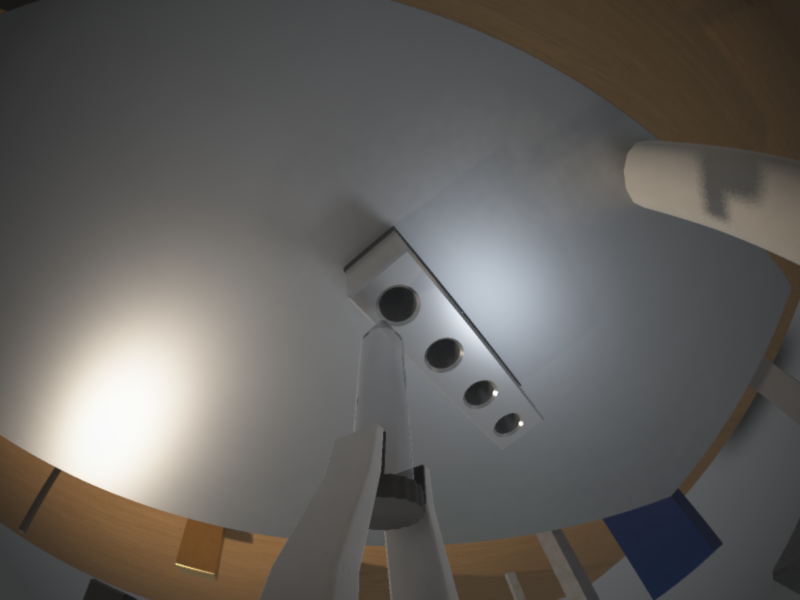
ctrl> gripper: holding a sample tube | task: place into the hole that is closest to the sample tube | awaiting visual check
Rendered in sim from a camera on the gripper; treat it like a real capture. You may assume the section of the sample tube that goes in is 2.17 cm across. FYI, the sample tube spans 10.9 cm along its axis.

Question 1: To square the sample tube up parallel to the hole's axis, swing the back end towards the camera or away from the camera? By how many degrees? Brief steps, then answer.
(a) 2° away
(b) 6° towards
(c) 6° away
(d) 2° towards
Tip at (382, 323)
50 mm back along its center line: (382, 388)
If it were straight, that would be at (395, 375)
The difference has a component of 9.4 px away from the camera
At about 1.89 px/mm, that's 9.4 / 1.89 = 5.0 mm
Its back end leans asin(5.0 / 50) = 6° that way, so its tip points towards the camera
Final answer: b
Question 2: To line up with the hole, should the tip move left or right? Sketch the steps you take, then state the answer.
Tip at (382, 323), hole at (398, 306)
Gap along the axis ≈ 11.9 mm
Pushed straight in, it lands at (380, 315)
Its miss has a component of 20.1 px left
Scale that way ≈ 1.73 px/mm
Offset = 20.1 / 1.73 = 11.6 mm
Final answer: Right
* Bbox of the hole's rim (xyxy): [379, 288, 417, 323]
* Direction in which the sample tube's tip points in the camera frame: [-0.04, -0.50, 0.87]
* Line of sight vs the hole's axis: 25°
